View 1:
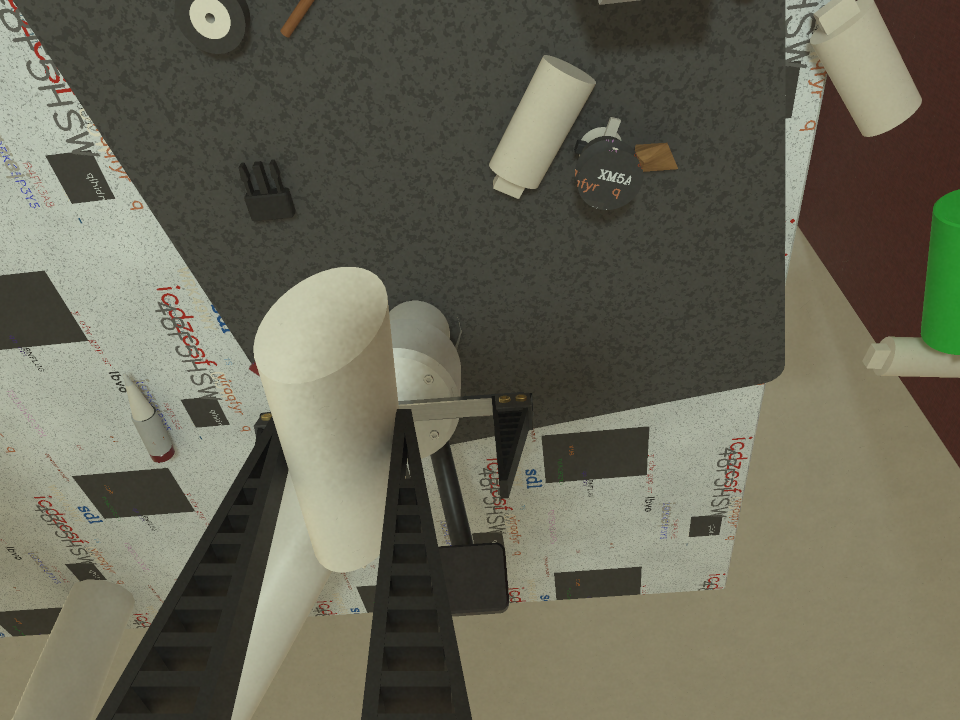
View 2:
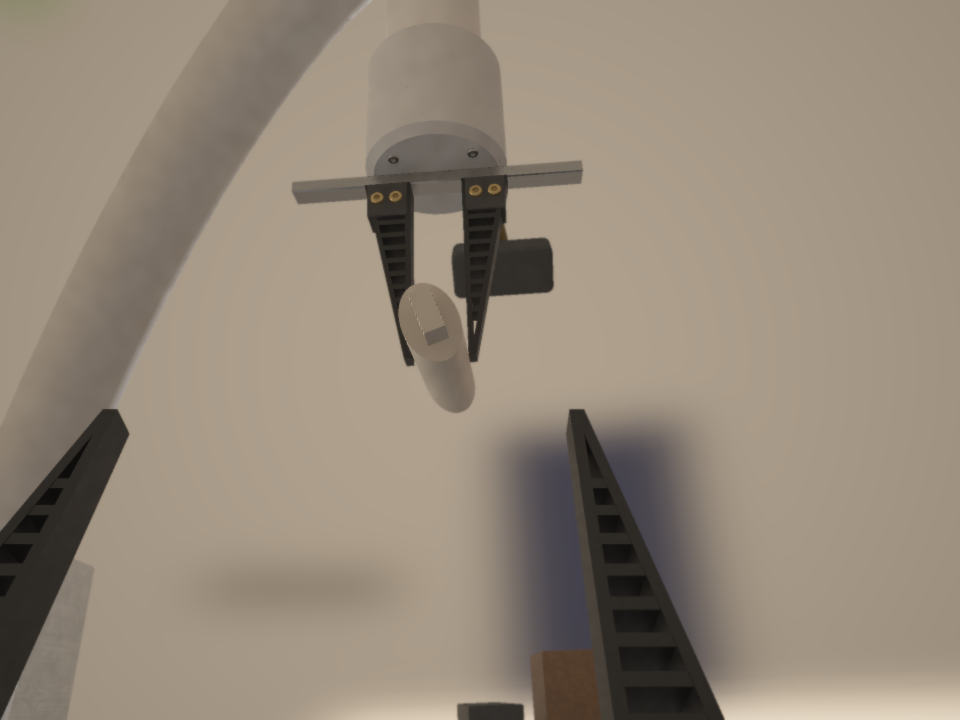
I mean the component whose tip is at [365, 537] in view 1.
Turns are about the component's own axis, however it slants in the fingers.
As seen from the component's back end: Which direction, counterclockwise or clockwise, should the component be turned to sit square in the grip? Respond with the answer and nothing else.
Counterclockwise
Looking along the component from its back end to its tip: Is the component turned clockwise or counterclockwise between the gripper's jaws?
Clockwise
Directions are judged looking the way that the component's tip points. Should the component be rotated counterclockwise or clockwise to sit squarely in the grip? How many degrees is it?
20 degrees counterclockwise
